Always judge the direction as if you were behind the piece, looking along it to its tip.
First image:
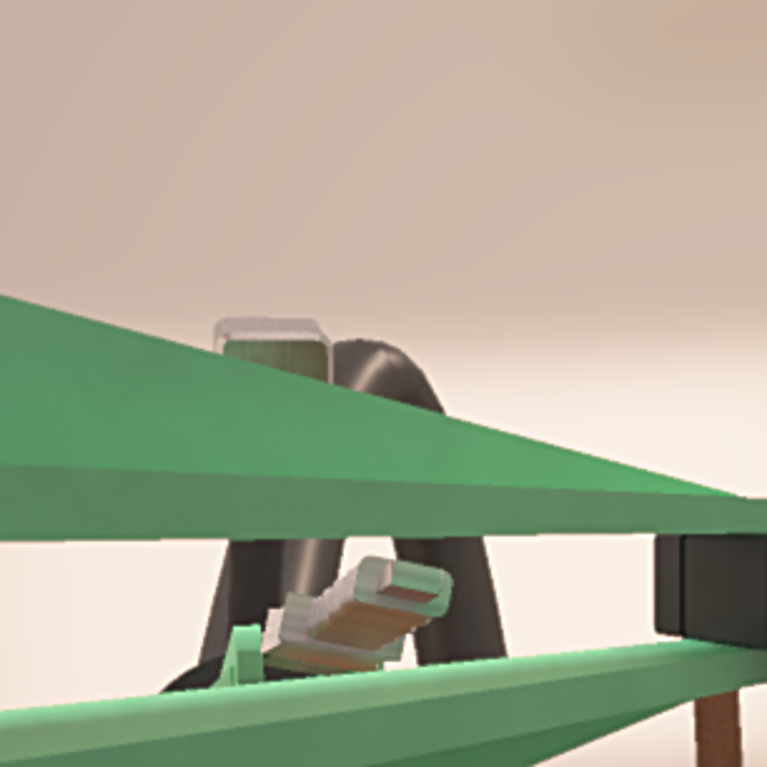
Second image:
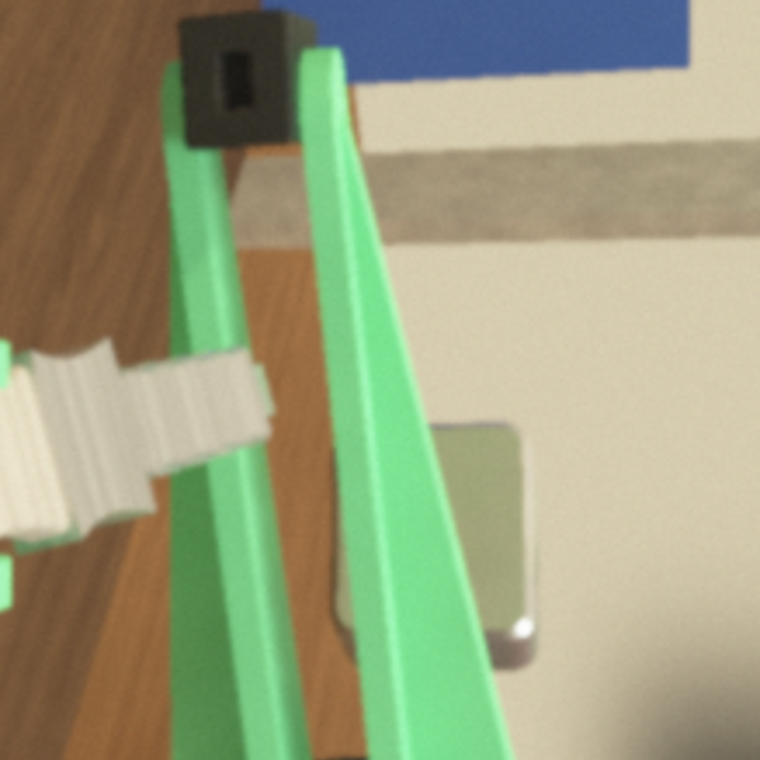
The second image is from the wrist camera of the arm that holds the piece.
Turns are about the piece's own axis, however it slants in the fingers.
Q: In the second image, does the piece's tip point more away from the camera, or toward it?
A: Away
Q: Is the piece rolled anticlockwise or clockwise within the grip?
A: Anticlockwise
